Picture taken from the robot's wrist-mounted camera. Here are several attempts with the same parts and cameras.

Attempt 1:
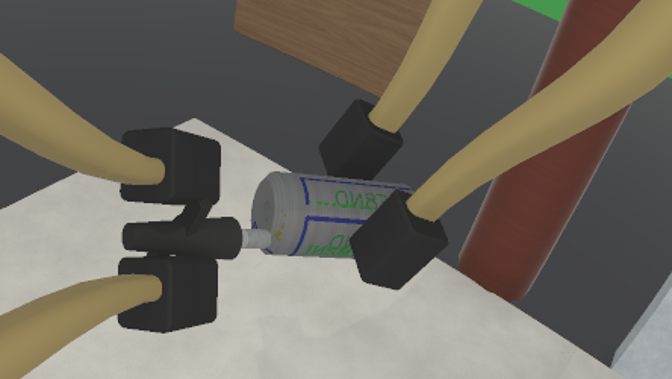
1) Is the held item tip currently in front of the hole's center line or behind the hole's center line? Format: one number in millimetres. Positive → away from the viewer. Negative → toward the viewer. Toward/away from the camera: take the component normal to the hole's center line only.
-4
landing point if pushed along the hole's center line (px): (272, 239)

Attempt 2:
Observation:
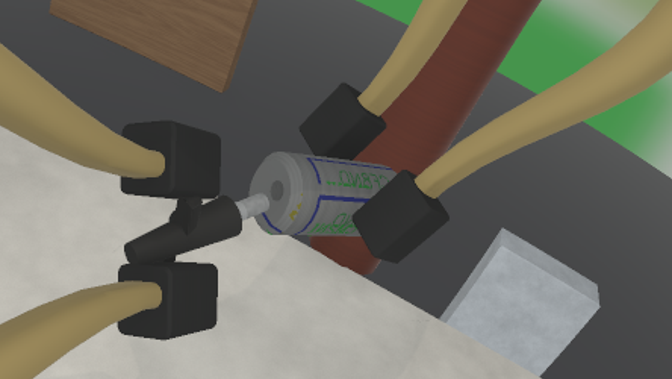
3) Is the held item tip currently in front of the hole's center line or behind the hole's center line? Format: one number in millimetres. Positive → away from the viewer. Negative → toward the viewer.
-3
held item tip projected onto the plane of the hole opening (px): (285, 203)

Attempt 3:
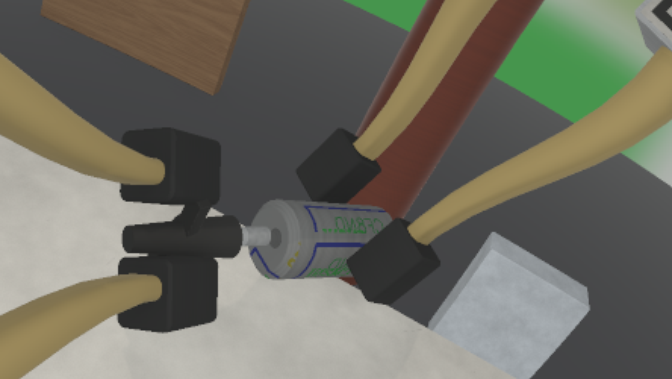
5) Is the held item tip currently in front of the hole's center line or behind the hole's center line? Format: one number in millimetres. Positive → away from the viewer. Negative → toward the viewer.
-6
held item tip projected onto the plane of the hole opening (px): (295, 236)

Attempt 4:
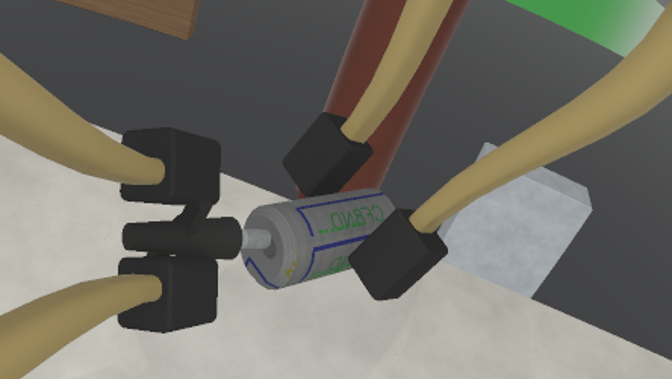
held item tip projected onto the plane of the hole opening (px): (267, 238)

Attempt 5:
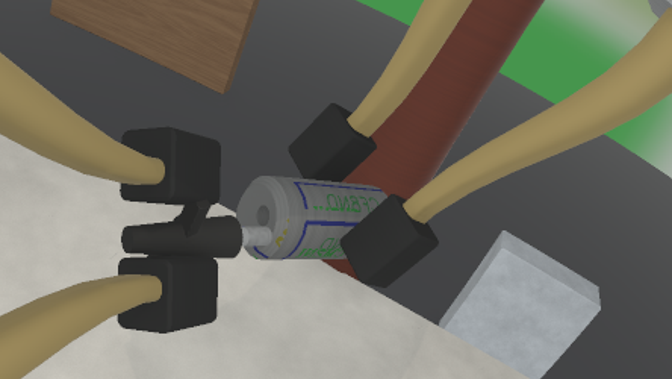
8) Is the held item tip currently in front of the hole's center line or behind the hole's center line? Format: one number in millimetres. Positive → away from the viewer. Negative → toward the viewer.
-3
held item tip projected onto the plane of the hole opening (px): (272, 236)
